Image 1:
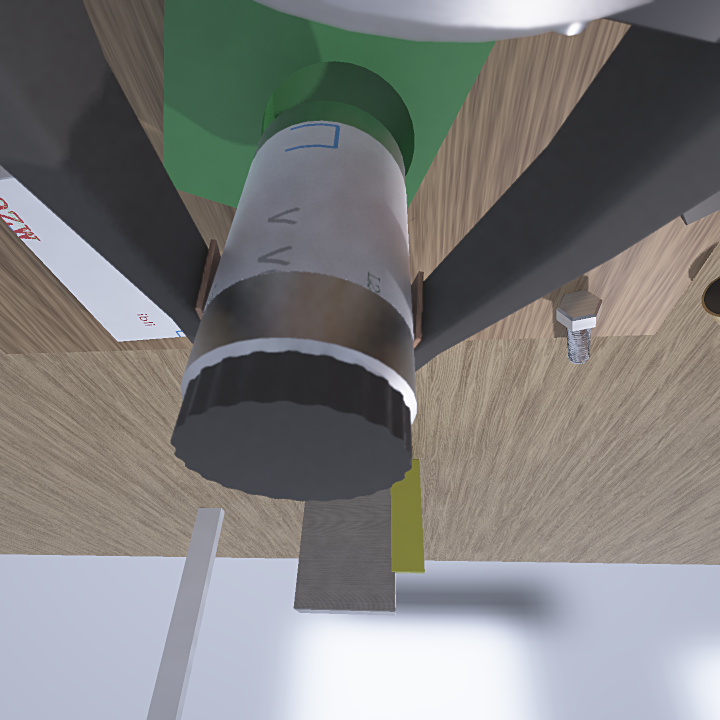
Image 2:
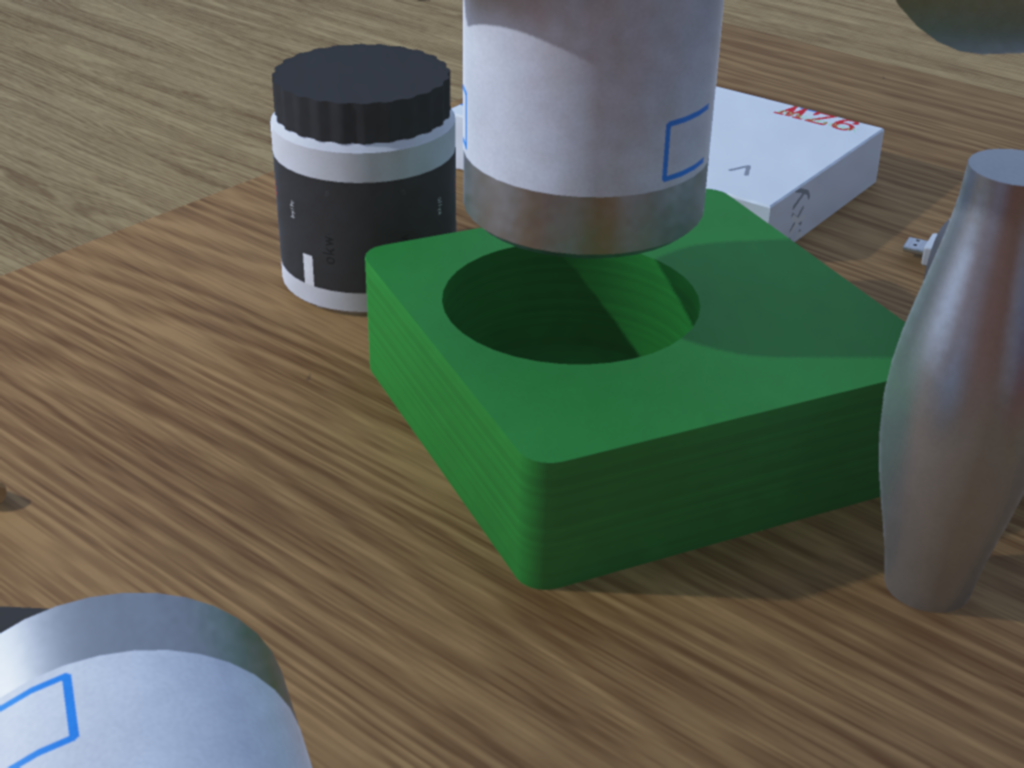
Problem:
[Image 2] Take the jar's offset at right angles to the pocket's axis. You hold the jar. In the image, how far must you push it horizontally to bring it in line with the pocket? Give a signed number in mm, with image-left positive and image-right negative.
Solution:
+2 mm
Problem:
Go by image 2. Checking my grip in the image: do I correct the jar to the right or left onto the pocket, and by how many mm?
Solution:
Left, 2 mm
